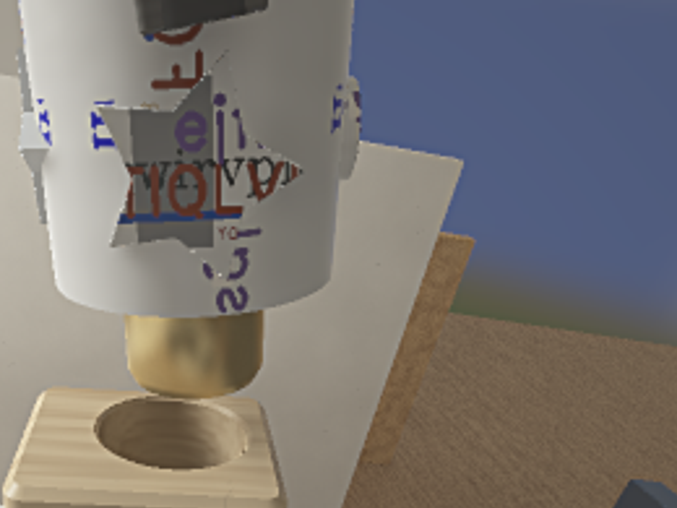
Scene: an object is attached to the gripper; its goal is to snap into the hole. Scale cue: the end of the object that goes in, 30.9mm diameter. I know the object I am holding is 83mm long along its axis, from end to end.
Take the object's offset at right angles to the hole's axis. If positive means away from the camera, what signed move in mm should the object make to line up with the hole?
-4.0 mm

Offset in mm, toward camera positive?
-4.0 mm

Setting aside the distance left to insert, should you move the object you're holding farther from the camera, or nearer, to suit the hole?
Nearer

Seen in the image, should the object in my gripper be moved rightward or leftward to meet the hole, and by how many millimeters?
Leftward, 4.2 mm

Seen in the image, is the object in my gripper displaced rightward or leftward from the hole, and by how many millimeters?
Rightward, 4.2 mm

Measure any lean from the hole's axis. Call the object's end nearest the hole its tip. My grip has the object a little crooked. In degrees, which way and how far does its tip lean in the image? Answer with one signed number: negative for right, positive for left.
-6°

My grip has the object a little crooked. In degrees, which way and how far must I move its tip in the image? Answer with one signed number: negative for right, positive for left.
6°
